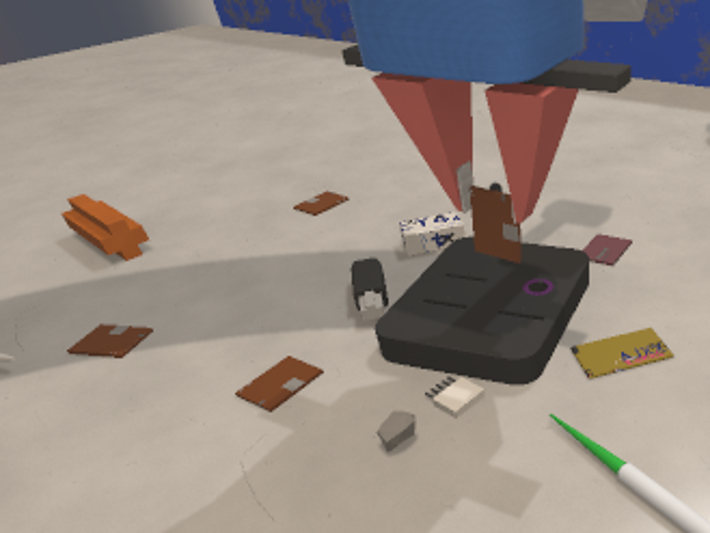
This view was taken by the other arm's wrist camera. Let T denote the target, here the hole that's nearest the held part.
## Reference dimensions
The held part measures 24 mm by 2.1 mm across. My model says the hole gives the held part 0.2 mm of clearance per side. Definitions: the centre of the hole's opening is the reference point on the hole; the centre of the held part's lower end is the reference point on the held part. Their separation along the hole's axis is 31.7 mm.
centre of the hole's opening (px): (520, 314)
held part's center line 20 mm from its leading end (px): (495, 216)
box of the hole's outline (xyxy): [496, 309, 544, 319]
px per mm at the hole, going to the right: 2.0
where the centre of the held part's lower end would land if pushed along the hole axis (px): (504, 312)
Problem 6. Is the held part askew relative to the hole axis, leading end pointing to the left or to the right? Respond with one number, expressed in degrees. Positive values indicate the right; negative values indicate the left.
-3
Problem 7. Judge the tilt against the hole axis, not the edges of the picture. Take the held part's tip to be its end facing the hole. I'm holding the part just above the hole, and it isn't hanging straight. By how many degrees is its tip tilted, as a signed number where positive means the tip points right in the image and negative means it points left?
-3°
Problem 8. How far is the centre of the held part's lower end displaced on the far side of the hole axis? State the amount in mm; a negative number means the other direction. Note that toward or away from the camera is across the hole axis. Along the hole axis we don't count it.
3.2
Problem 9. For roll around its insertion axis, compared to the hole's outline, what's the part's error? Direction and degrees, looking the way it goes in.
Clockwise 9°
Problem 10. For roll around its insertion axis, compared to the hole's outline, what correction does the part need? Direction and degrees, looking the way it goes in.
Counterclockwise 9°
